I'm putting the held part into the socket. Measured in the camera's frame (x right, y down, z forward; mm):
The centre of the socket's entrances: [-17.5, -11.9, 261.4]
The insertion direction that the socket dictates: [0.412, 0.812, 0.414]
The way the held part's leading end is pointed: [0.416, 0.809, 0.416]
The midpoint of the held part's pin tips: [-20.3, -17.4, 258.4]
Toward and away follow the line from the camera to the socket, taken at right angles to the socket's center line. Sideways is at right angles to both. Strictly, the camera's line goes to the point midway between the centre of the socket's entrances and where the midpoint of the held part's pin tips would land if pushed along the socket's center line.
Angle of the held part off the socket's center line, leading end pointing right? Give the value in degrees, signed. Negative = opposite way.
0.3
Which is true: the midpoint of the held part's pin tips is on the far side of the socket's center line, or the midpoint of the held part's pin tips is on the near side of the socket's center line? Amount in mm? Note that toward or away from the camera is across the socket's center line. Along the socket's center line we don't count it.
0.1 mm to the near side
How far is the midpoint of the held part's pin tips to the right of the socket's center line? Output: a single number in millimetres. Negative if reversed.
0.0
